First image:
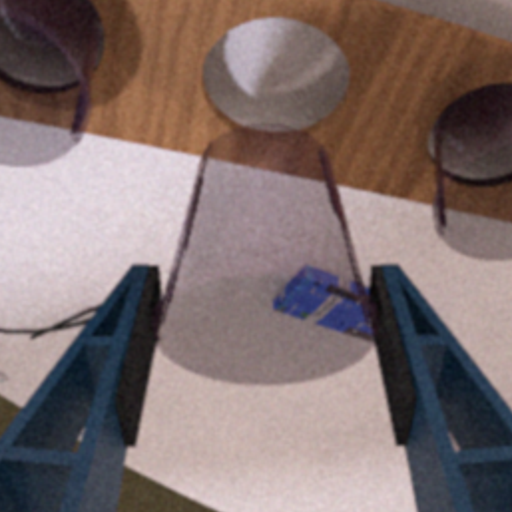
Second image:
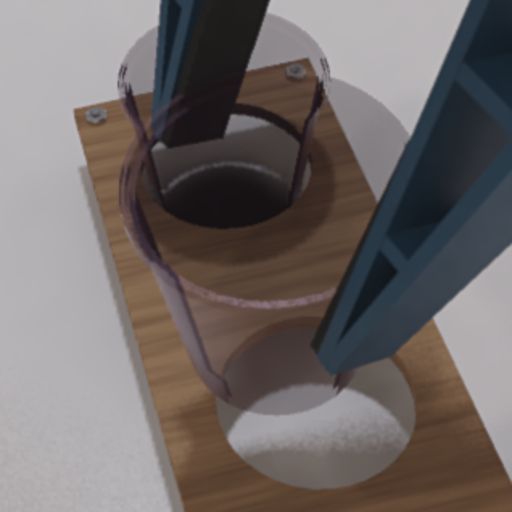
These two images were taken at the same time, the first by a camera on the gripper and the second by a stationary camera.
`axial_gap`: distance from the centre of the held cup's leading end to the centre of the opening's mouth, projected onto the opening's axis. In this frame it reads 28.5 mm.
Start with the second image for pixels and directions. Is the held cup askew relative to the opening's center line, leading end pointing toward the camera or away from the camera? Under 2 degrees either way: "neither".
Away
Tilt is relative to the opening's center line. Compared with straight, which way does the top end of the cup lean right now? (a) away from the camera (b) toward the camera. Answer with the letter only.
b
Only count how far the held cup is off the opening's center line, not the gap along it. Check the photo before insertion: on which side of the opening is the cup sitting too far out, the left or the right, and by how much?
The left, 8.9 mm
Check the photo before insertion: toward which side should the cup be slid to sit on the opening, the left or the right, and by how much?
The right, 8.9 mm
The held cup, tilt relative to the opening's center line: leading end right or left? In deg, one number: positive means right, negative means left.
2
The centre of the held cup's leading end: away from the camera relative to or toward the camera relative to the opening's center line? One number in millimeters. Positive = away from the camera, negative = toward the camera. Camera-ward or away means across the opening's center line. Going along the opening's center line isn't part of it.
-3.5
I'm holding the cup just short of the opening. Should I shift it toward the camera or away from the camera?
I should shift it away from the camera.
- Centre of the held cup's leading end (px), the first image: [265, 172]
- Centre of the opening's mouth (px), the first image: [275, 83]
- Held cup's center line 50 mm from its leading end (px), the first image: [265, 337]
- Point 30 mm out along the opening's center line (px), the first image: [273, 150]
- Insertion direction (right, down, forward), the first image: [0.02, -0.71, 0.70]
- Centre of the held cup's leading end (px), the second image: [275, 335]
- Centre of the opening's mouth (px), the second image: [315, 398]
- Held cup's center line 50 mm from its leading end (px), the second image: [268, 180]
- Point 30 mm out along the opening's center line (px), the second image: [321, 319]
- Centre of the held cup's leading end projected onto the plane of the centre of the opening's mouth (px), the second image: [274, 409]
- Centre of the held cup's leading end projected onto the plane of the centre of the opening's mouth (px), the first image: [268, 108]
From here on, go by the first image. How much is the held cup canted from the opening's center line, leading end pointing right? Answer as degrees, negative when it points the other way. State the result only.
-2
